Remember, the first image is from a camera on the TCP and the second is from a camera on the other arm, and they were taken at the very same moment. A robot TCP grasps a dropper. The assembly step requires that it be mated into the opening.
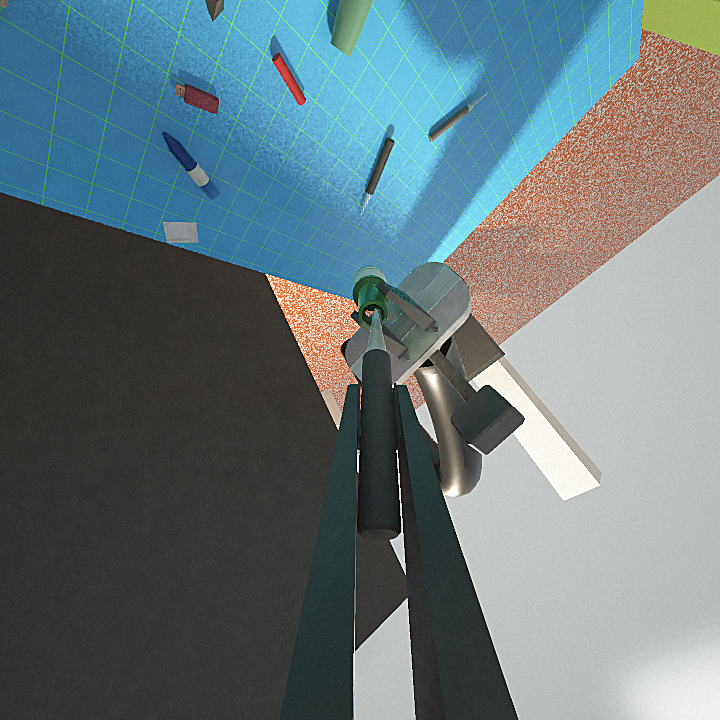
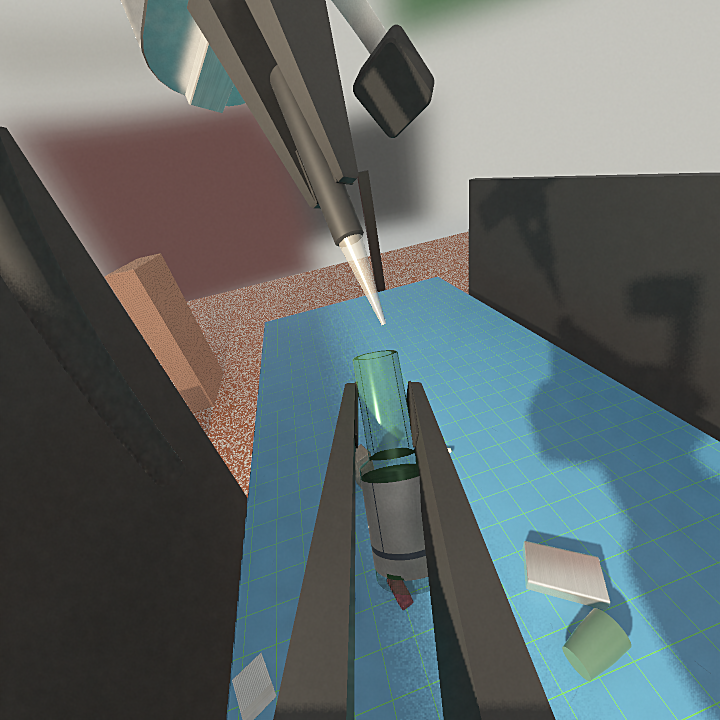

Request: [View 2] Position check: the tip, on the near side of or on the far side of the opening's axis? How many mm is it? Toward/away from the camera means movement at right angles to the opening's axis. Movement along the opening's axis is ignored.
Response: 5 mm to the far side
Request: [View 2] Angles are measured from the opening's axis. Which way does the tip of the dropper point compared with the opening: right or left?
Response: Right
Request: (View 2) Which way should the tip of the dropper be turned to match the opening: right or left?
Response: Left
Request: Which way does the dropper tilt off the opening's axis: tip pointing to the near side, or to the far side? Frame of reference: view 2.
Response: far side
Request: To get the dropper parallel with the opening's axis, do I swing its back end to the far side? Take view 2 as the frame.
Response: yes
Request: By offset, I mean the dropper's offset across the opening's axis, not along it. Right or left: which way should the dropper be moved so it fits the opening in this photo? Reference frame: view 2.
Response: left
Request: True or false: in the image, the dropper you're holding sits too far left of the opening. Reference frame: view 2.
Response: False
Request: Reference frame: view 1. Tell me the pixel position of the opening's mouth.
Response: (373, 315)
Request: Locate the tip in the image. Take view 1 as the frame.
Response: (375, 310)
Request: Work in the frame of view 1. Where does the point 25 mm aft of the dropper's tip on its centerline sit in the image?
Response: (376, 341)
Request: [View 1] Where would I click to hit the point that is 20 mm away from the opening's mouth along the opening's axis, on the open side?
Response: (374, 328)
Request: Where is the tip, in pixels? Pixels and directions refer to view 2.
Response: (384, 324)
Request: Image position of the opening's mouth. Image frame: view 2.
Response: (374, 355)
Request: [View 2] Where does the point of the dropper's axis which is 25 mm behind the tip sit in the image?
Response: (360, 265)
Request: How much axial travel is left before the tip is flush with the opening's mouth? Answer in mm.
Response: 12 mm
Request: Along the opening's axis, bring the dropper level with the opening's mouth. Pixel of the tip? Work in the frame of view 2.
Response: (389, 354)
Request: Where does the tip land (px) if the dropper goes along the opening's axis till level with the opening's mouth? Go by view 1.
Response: (374, 302)
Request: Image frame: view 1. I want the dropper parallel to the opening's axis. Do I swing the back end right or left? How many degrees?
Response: 3° right
